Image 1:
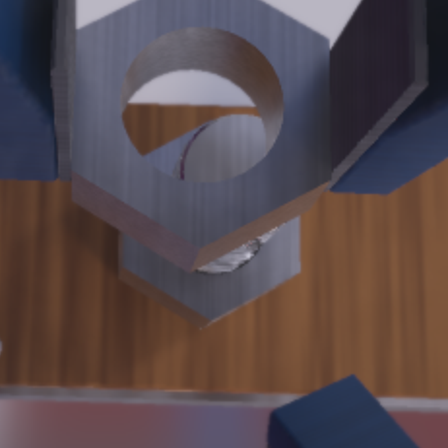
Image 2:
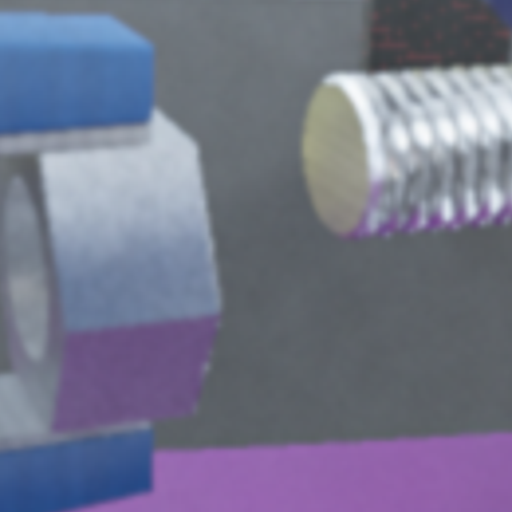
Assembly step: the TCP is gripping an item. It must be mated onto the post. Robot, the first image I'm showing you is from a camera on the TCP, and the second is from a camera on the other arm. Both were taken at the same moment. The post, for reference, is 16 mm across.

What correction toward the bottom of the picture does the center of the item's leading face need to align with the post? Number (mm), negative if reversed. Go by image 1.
+0.3
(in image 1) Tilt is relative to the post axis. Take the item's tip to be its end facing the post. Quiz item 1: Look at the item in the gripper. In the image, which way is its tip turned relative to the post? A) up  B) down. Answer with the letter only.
B
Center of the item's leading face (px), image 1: (191, 140)
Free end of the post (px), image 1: (242, 174)
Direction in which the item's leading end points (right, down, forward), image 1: [0.01, 0.30, 0.96]
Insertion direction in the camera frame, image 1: [-0.02, 0.25, 0.97]
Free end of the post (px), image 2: (336, 157)
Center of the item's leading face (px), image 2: (169, 254)
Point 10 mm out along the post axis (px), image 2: (238, 165)
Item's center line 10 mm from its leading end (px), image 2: (63, 265)
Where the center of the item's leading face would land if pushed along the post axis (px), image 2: (331, 238)
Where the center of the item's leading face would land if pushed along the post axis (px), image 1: (177, 171)
